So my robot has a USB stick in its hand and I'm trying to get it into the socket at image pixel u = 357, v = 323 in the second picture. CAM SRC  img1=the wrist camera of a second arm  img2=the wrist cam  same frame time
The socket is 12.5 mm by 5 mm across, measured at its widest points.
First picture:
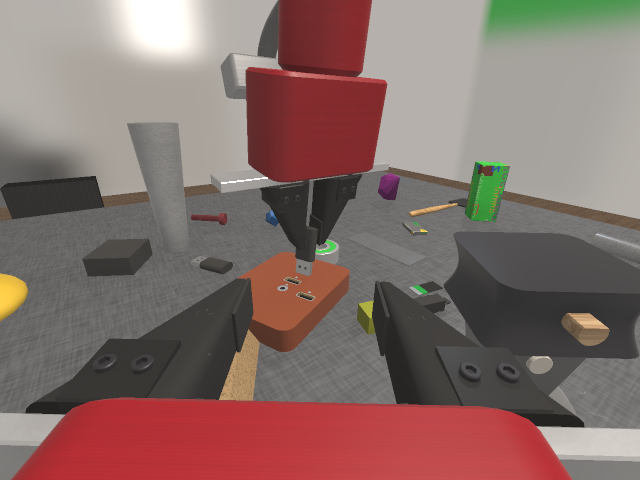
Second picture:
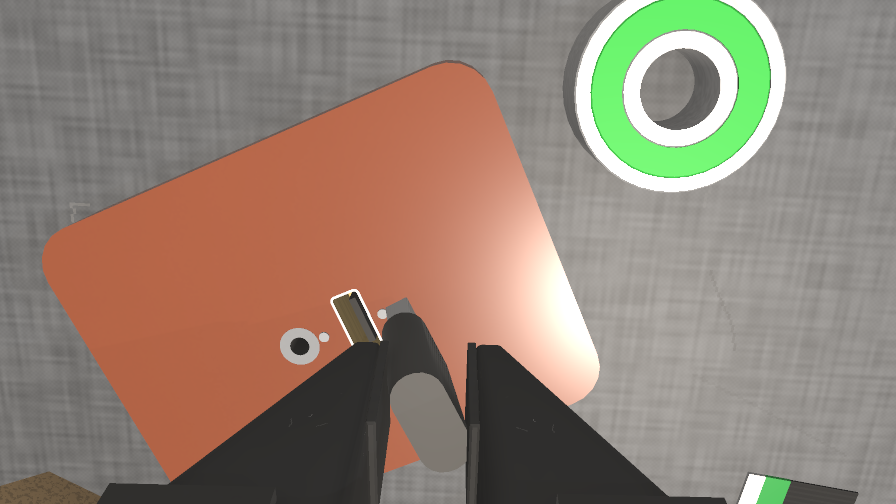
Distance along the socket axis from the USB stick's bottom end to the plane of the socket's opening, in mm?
2.9 mm
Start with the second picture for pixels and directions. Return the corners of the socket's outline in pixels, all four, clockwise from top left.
[331, 300], [355, 290], [382, 346], [359, 355]
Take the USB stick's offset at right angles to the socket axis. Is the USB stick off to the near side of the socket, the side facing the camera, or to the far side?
near
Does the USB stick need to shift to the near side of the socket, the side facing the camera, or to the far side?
far
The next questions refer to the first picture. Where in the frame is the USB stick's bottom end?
[303, 273]
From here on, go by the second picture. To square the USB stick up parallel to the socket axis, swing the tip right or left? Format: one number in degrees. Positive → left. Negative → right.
-7
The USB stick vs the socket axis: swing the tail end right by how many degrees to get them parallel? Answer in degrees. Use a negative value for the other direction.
-7
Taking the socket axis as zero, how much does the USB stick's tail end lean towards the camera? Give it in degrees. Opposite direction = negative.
4
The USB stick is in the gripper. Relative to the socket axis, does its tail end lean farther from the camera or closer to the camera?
Closer
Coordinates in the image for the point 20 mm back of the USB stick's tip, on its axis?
[419, 372]
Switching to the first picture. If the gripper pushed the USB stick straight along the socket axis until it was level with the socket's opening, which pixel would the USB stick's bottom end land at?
[303, 276]
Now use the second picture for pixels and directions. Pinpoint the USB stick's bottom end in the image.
[409, 328]
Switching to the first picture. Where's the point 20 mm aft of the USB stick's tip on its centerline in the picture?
[305, 249]
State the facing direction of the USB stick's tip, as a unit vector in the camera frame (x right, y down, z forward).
[-0.10, 0.95, 0.29]
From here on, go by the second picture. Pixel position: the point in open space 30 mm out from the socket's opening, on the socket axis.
[332, 399]
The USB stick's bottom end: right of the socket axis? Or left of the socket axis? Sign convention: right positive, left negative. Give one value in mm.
9.9
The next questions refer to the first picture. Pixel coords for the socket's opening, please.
[292, 280]
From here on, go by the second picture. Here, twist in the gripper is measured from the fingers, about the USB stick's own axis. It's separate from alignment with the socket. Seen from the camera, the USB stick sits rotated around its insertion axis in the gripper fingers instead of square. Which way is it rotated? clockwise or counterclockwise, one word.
counterclockwise
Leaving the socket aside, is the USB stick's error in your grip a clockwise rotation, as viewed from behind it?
No
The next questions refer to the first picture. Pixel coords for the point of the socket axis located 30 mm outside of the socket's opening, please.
[291, 245]
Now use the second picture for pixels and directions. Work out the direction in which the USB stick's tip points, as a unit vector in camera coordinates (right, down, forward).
[-0.13, -0.25, 0.96]
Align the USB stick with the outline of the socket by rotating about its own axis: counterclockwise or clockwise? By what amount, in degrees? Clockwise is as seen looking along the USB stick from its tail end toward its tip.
3° clockwise
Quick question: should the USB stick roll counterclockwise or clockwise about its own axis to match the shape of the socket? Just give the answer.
Clockwise
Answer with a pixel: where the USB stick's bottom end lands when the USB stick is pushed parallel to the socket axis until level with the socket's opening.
[410, 322]
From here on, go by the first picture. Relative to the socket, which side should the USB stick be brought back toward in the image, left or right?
Left
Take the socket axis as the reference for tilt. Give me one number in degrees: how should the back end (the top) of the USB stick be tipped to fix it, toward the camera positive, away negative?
+6°
